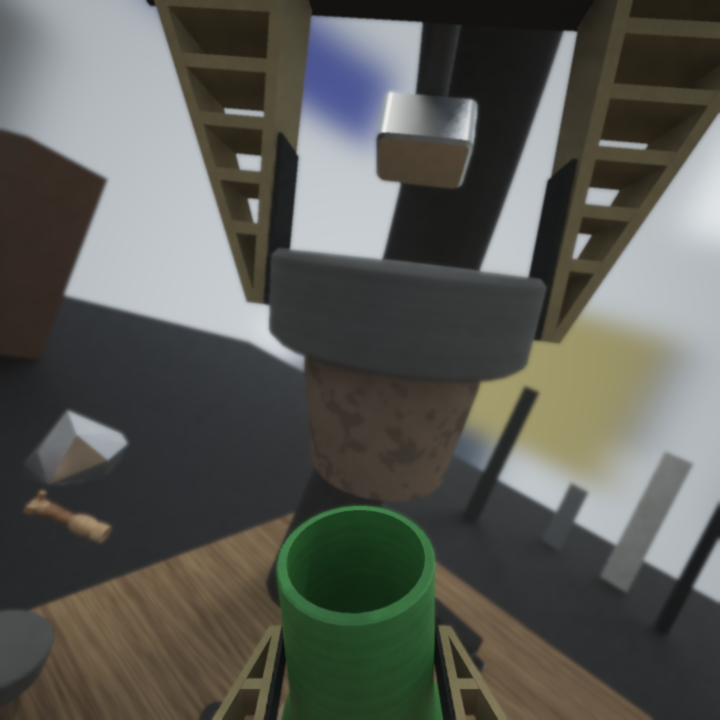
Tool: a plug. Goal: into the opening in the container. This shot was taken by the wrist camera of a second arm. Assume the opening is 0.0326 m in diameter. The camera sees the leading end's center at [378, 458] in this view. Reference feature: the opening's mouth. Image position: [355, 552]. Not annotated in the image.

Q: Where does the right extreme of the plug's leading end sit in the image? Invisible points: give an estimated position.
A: [442, 464]

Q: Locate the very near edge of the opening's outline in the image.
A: [355, 613]

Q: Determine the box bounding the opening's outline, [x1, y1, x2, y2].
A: [286, 510, 424, 612]

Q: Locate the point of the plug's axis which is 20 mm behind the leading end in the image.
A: [391, 362]

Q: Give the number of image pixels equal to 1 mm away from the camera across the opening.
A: 3.1

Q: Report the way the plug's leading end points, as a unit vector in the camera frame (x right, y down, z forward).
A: [-0.11, 0.96, 0.27]

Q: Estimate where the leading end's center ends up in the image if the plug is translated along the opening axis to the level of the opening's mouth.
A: [381, 580]

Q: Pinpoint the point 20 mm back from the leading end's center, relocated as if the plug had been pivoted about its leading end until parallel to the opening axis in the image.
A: [375, 360]

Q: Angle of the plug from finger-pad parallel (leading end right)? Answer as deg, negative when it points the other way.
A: 0.0

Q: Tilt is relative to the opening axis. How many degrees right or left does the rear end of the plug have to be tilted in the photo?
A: 8.6° left.

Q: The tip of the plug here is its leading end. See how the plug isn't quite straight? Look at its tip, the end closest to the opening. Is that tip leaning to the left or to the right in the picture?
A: Left

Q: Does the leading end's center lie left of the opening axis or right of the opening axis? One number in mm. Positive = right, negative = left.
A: 6

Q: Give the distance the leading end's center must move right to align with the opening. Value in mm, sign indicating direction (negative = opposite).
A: -6

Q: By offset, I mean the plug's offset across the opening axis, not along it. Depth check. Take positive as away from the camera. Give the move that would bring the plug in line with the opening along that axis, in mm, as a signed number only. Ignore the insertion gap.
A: +9

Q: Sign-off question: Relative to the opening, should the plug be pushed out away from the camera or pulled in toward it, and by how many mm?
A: Out away from the camera, 9 mm

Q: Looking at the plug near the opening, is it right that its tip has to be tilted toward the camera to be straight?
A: Yes

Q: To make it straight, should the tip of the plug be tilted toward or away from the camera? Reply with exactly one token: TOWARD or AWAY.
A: TOWARD
